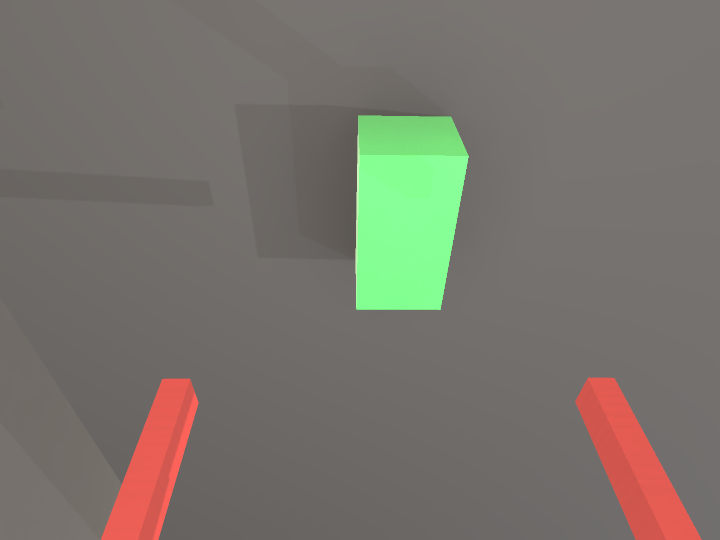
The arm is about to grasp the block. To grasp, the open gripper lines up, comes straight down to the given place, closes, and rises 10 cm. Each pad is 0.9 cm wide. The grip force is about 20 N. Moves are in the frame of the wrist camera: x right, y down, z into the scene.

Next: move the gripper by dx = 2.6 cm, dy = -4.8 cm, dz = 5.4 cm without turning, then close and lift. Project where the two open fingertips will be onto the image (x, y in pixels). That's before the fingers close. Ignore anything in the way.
[321, 216] and [579, 217]

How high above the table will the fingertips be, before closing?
0.9 cm

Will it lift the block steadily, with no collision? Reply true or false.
true

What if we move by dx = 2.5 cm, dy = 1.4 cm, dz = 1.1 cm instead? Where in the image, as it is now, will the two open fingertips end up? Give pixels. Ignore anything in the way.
[303, 433] and [653, 431]

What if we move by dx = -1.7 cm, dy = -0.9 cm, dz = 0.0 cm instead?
[124, 352] and [511, 352]

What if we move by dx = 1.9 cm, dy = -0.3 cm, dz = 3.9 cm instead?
[298, 348] and [583, 348]
